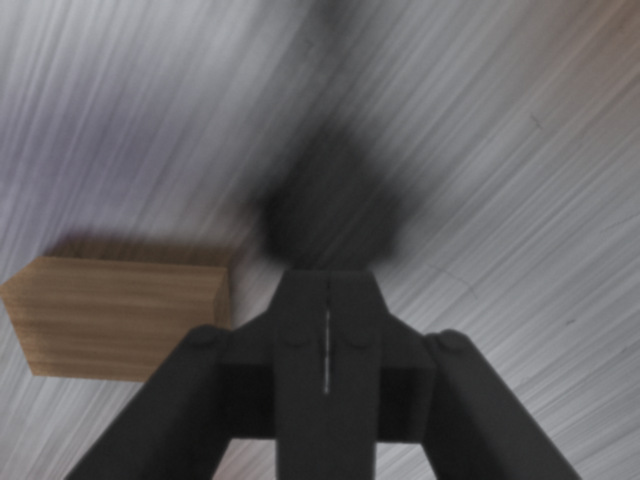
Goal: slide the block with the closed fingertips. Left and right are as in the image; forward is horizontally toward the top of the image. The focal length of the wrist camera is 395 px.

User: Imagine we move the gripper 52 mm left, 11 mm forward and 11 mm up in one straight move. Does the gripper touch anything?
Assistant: Yes

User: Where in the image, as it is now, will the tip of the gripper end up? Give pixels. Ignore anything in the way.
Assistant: (68, 290)
